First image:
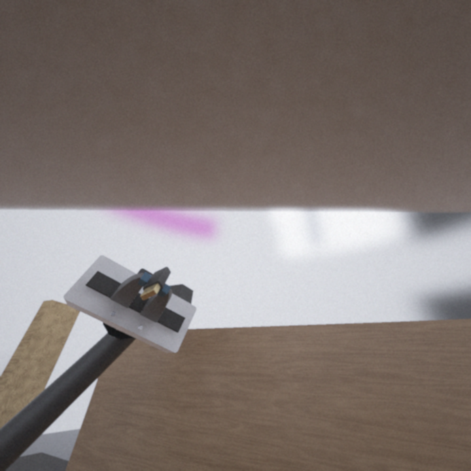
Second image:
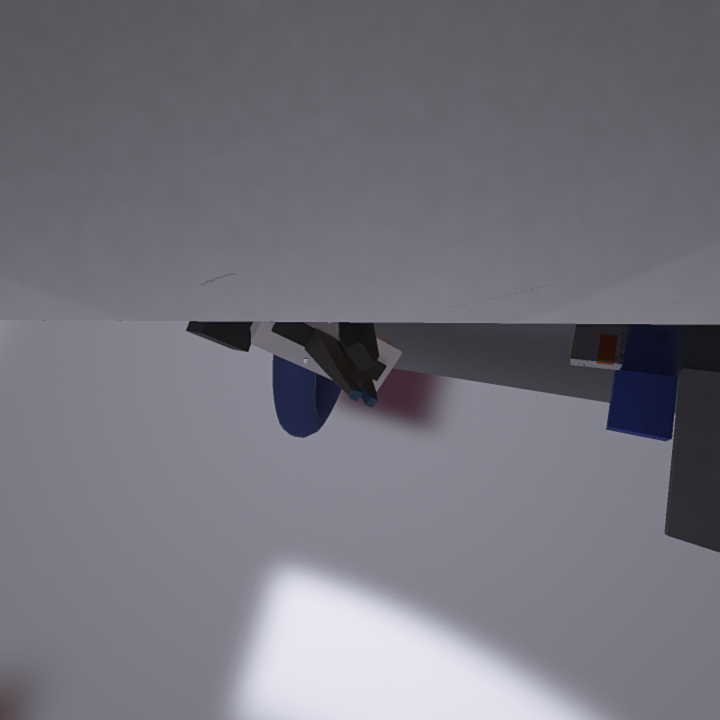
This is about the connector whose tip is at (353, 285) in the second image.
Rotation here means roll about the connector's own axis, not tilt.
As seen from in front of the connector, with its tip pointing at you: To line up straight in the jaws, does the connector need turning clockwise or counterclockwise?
counterclockwise
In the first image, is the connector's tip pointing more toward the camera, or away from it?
toward
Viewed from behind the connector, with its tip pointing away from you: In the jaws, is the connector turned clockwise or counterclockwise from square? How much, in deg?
30° counterclockwise
